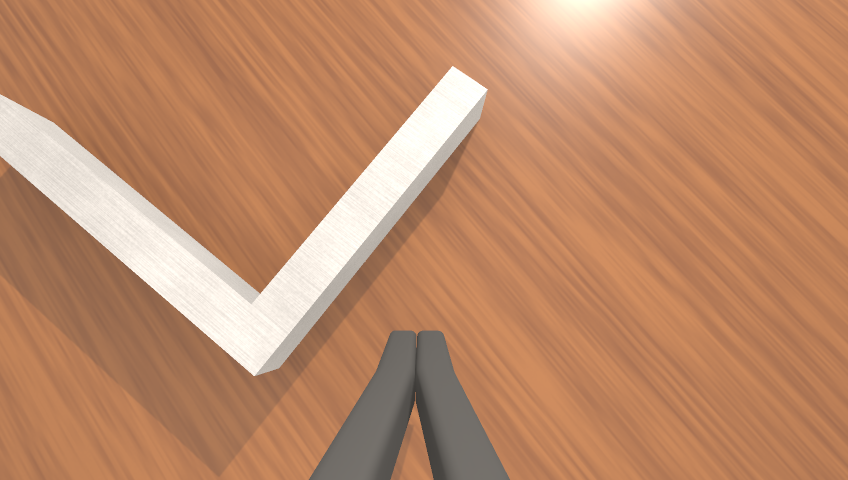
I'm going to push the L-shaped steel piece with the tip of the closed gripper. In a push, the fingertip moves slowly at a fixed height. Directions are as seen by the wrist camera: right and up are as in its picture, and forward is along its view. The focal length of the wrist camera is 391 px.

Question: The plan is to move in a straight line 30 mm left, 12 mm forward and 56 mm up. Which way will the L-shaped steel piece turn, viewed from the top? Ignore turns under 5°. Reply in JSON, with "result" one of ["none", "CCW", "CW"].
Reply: {"result": "CCW"}
